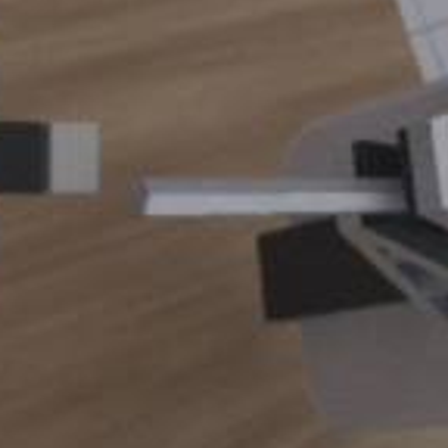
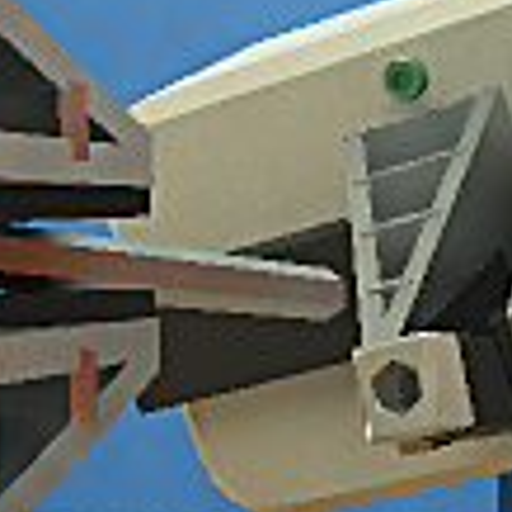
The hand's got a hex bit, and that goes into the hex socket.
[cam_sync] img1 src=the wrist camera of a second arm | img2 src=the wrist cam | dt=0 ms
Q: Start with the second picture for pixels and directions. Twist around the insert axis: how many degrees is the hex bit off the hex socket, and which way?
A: 13°, clockwise

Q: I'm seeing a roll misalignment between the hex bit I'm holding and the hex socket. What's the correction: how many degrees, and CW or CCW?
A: 13° CCW

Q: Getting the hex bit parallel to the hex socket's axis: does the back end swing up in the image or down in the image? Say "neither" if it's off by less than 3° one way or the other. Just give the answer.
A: neither

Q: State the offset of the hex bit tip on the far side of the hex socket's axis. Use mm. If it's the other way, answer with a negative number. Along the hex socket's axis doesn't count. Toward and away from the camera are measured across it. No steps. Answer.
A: +6.0

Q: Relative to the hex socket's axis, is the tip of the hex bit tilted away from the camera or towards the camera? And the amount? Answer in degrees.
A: Towards, 1°
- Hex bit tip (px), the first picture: (135, 199)
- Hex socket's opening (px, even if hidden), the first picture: (78, 158)
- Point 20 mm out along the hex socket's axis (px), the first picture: (229, 158)
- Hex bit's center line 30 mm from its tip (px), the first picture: (355, 196)
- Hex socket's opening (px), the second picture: (396, 388)
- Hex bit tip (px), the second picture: (327, 294)
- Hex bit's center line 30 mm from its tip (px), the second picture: (104, 268)
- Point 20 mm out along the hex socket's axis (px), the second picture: (268, 386)
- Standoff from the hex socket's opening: 0.7 mm
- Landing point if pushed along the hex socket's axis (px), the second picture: (331, 295)
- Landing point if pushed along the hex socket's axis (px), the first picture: (129, 199)
